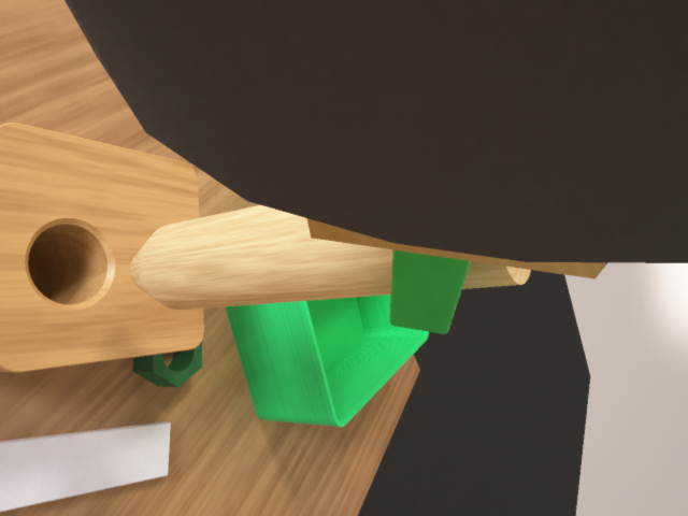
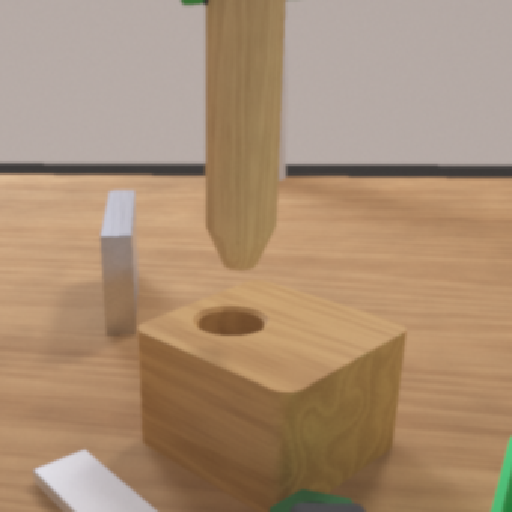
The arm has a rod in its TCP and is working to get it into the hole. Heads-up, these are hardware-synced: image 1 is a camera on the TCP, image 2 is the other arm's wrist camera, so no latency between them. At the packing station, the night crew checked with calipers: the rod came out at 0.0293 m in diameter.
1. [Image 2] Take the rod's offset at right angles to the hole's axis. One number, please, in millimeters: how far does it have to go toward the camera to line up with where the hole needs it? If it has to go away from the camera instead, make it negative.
-10.3 mm

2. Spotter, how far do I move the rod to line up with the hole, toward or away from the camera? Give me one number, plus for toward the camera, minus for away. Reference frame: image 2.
-10.3 mm

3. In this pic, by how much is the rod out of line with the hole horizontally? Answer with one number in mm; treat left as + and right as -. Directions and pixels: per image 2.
-3.6 mm

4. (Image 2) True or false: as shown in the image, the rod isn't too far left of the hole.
True

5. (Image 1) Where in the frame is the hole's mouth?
(73, 263)

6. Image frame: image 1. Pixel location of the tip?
(147, 271)

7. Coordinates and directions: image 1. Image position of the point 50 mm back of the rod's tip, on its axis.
(250, 256)

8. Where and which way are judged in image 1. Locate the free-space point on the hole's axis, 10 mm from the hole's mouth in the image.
(88, 261)

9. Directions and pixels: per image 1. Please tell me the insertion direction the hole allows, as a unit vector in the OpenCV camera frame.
[-0.83, 0.10, 0.55]

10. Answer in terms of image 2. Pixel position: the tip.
(239, 264)

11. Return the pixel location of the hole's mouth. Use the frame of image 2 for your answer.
(230, 320)

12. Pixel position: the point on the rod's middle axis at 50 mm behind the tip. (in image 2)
(242, 145)

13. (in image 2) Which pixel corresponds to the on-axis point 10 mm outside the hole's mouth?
(231, 299)

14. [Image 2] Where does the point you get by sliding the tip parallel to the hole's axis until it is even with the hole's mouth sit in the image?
(238, 329)

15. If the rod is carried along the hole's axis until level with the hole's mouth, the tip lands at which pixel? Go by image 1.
(97, 278)
